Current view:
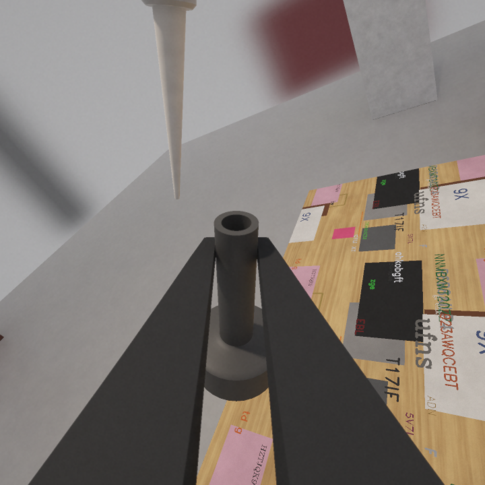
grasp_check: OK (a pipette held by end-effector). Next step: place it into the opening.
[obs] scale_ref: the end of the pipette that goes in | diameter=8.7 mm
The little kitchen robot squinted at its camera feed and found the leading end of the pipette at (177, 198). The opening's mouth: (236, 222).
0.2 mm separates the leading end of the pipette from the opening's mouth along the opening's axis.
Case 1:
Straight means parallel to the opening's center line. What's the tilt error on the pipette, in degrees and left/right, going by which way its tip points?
4° left
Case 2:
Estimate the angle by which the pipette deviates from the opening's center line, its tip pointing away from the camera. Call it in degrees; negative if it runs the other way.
-2
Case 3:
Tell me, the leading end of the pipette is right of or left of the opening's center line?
Left
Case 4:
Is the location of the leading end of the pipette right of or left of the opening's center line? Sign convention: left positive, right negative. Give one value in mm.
19
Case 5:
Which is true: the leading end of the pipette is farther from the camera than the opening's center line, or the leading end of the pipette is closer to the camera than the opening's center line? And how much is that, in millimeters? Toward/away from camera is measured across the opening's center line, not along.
Farther, 18 mm
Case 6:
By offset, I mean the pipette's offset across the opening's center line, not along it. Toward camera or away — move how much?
18 mm toward the camera.
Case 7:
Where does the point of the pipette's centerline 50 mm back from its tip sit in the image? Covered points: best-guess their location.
(170, 29)
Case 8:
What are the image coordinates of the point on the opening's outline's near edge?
(238, 230)
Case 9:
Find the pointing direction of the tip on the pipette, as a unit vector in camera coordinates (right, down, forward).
[-0.07, 0.84, 0.54]
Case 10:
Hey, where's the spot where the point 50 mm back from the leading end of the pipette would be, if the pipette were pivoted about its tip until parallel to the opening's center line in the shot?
(154, 28)
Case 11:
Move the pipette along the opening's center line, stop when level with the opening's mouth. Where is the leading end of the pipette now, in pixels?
(177, 198)
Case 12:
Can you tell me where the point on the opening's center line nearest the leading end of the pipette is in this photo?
(236, 221)
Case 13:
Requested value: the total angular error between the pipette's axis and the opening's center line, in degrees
5 degrees
